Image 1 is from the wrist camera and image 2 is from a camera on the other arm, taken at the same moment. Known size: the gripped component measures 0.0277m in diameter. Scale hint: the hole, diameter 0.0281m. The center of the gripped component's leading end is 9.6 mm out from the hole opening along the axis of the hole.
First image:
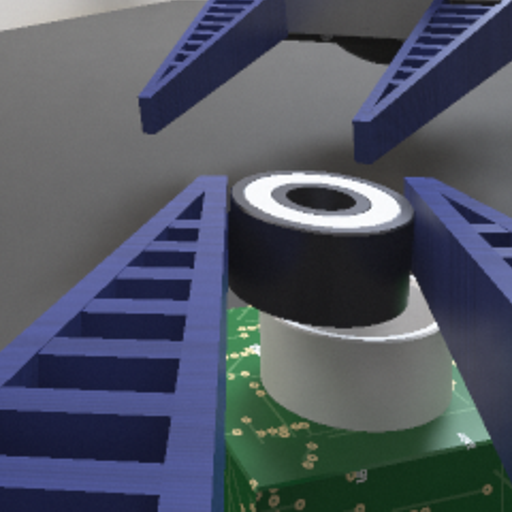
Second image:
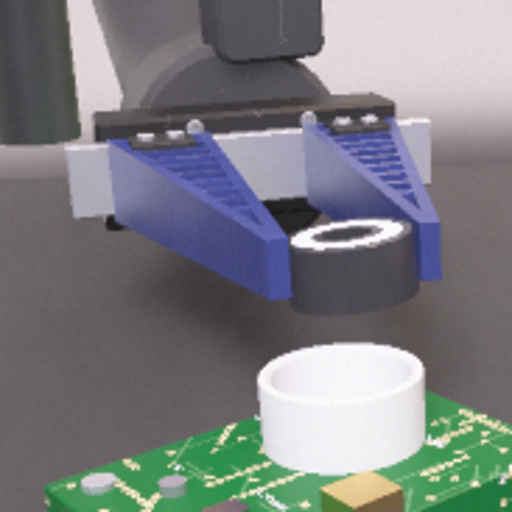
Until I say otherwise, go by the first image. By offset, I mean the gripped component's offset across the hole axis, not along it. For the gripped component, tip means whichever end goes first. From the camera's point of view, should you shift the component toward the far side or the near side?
The far side

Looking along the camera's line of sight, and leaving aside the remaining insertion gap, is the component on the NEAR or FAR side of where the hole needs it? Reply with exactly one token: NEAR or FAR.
NEAR

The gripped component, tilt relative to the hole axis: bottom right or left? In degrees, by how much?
4° left

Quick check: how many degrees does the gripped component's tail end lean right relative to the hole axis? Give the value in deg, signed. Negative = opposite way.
4

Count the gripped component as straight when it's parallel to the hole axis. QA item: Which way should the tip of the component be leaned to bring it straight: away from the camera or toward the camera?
The tip should be leaned 2° toward the camera.

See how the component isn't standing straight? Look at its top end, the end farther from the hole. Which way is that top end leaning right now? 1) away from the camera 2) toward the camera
2
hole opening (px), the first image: (353, 297)
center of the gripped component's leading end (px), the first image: (315, 283)
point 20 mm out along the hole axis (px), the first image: (352, 184)
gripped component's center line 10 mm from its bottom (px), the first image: (319, 221)
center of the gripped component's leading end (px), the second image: (355, 295)
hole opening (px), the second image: (340, 370)
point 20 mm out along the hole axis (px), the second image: (335, 273)
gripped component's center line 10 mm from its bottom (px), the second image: (349, 250)
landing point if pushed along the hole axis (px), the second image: (357, 338)
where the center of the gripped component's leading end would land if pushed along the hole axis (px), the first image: (315, 343)

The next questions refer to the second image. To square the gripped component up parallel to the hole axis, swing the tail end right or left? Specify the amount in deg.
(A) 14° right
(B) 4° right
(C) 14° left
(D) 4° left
B

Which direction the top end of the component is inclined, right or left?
It is inclined to the left.
